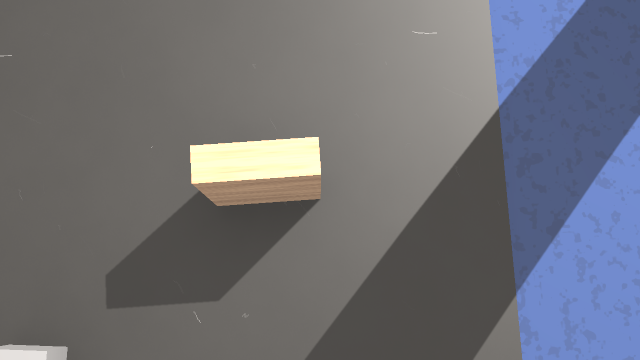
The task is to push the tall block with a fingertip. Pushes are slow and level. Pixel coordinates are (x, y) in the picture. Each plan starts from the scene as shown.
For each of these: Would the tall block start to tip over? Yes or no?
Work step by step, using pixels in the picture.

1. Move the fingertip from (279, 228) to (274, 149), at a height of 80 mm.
Center of mass: (262, 175)
The push is 80 mm up, and the edge of the base is 9 mm past the center of mass.
Tipping takes table friction over about 0.1, and most tables have more.
Answer: Yes

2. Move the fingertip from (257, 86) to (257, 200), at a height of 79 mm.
Center of mass: (262, 175)
The push is 79 mm up, and the edge of the base is 8 mm past the center of mass.
Tipping takes table friction over about 0.1, and most tables have more.
Answer: Yes
